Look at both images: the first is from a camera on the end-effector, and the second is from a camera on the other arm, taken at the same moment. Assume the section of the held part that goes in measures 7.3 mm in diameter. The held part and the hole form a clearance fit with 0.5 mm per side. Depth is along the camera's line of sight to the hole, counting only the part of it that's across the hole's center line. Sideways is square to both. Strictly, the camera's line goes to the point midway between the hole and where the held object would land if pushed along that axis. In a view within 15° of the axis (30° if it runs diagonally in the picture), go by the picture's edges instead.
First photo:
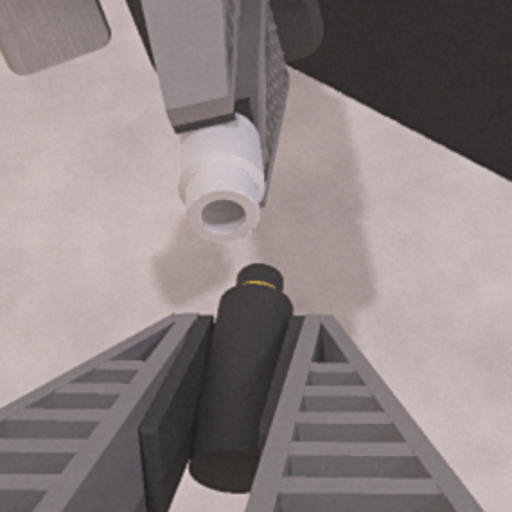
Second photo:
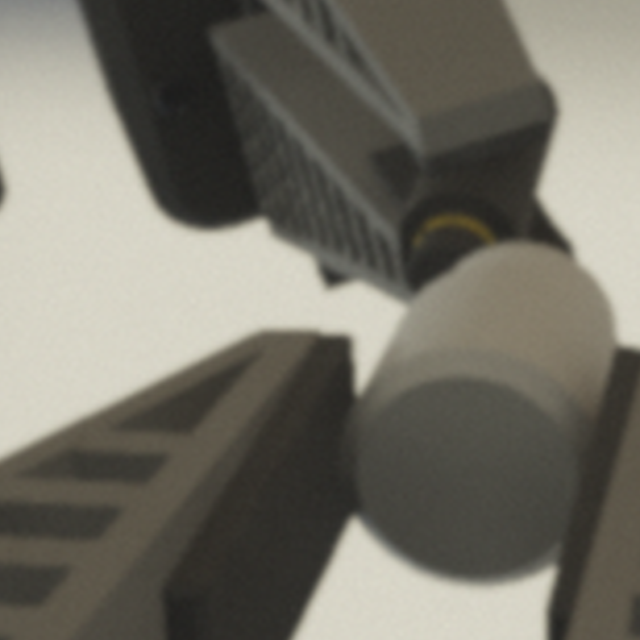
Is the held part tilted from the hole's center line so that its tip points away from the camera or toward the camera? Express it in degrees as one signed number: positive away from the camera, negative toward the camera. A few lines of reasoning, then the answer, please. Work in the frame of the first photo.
If it were straight, the held part would be seen about 46° from end-on
It's seen about 49° from end-on
Its tail end leans 49 - 46 = 3° away from the camera, so its tip points toward the camera
So: -3
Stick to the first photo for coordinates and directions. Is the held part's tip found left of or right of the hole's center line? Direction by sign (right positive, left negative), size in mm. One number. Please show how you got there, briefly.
Tip at x=260, y=278, hole at x=223, y=216
Gap along the axis ≈ 29.2 mm
Pushed straight in, it lands at x=249, y=160
Its miss has a component of 30.3 px right
Scale that way ≈ 5.56 px/mm
Offset = 30.3 / 5.56 = 5.4 mm
So: +5.4
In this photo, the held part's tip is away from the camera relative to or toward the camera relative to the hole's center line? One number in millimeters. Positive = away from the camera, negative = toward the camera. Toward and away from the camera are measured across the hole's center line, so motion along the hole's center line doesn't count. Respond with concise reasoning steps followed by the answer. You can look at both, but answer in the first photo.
The first photo: tip at x=260, y=278, hole at x=223, y=216
The second photo: tip at x=447, y=280, hole at x=525, y=329
Let g be the gap along the axis, d the offset away from the first photo's camera, and s the offset to the right in the first photo
s ≈ 5.4 mm
In the first photo it looks 9.7 mm out along the axis: 0.66 g + 0.75 d - 0.02 s = 9.7
In the second photo it looks -7.9 mm across the axis (right is positive): 0.85 d + 0.53 s = -7.9
Solving: g = 29.2 mm, d = -12.7 mm
So: -12.7
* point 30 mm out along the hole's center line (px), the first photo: x=230, y=339
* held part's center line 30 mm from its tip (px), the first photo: x=235, y=449
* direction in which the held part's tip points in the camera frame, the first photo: [0.01, -0.73, 0.68]
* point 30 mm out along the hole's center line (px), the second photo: x=576, y=195
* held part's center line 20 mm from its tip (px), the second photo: x=484, y=171
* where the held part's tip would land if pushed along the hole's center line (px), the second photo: x=374, y=423
